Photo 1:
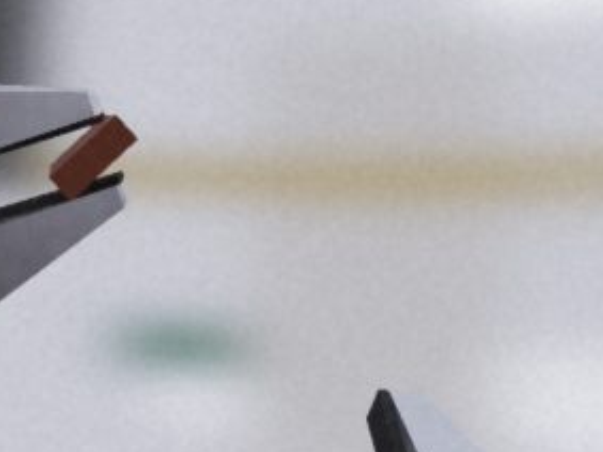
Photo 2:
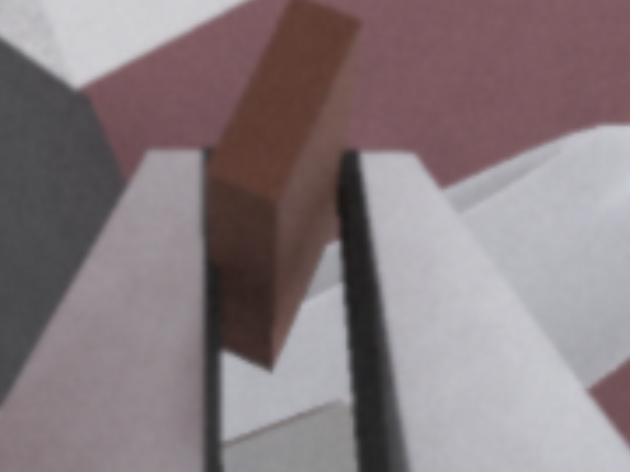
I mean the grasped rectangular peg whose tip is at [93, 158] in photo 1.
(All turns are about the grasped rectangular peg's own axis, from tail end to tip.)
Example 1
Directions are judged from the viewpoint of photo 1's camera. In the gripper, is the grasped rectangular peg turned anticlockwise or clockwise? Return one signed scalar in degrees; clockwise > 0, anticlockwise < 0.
-25
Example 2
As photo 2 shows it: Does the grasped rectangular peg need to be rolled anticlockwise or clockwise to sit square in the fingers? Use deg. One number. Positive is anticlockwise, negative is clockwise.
+25
